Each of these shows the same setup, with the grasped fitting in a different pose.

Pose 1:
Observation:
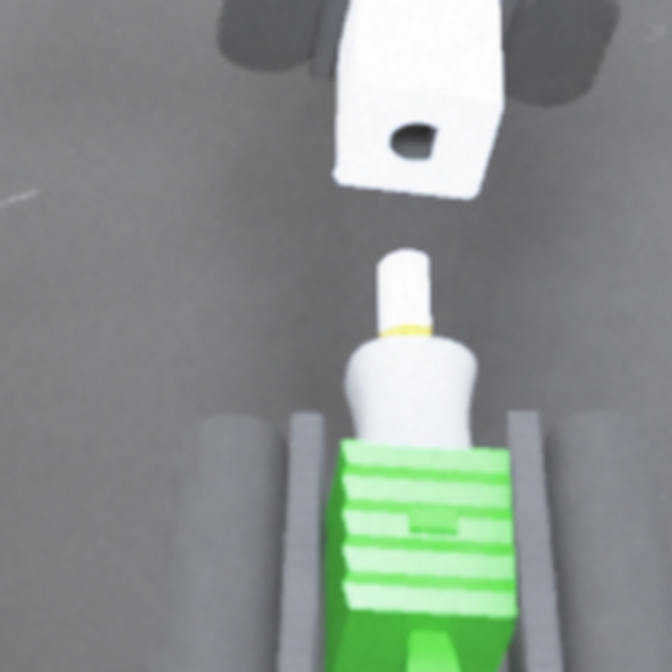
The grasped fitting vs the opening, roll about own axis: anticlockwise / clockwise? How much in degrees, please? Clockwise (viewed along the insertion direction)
1 degree anticlockwise

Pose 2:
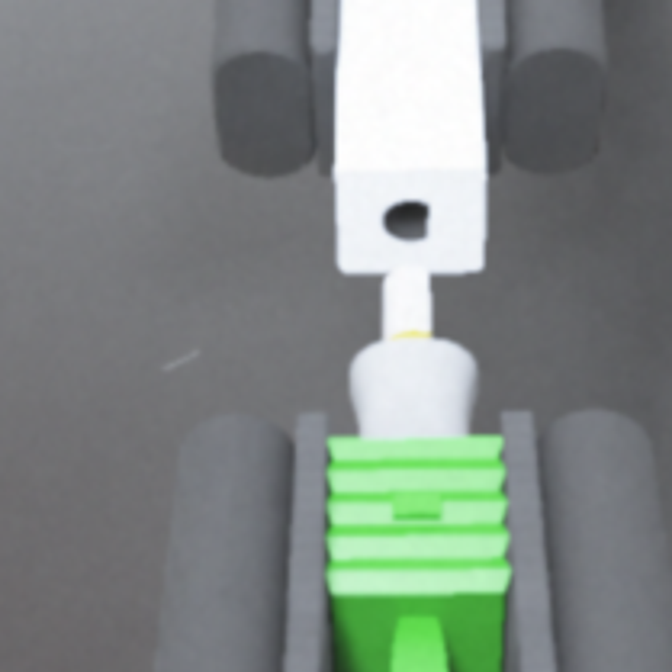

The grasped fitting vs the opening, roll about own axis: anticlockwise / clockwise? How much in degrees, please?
0 degrees
